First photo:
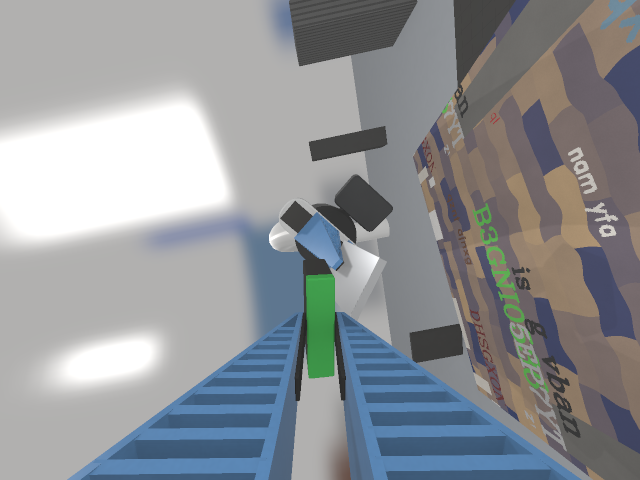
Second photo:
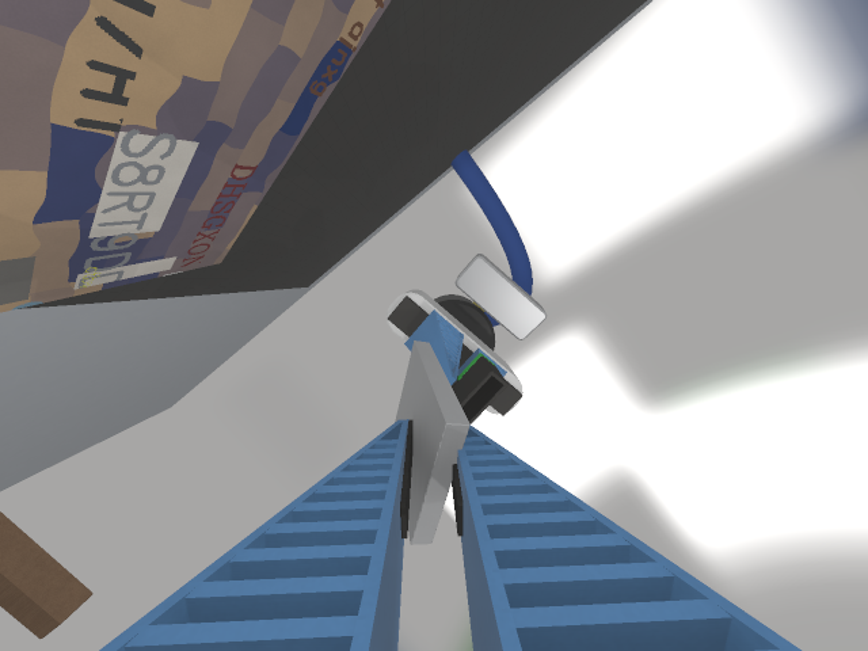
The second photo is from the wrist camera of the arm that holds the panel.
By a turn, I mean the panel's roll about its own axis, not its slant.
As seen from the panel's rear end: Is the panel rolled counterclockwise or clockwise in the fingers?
Clockwise
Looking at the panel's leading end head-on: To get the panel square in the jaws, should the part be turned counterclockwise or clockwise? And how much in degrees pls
Clockwise, 15°
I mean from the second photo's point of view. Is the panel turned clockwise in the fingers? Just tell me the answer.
Yes
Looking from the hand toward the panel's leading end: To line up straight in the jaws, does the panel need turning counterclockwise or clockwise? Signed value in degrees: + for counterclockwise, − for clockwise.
15
